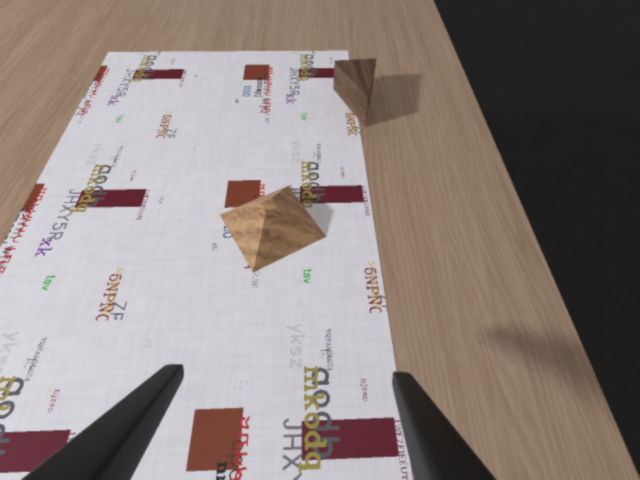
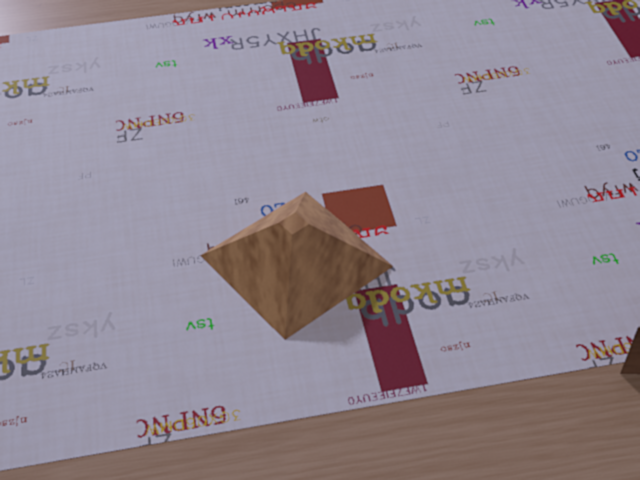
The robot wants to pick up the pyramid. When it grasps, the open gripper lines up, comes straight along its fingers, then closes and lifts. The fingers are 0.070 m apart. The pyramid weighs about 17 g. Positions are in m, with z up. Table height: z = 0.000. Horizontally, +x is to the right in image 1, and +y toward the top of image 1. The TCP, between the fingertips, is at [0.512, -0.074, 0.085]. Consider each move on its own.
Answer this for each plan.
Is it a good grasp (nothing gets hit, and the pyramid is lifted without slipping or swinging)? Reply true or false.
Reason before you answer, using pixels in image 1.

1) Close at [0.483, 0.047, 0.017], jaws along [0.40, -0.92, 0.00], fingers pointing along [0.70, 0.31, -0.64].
Open fingertips: [243, 182] and [276, 258]
Their height above the table: 0.017 m
Way in: clear.
The fingers overlap it by 0.003 m from their tips.
They meet a corner or a slope.
That's too steep for friction to hold.
Answer: false

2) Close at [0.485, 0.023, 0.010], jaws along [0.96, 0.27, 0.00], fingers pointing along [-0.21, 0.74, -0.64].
Open fingertips: [205, 264] and [312, 240]
Their height above the table: 0.010 m
Way in: clear.
Between the pads: nothing. They close 0.003 m short of it.
Answer: false
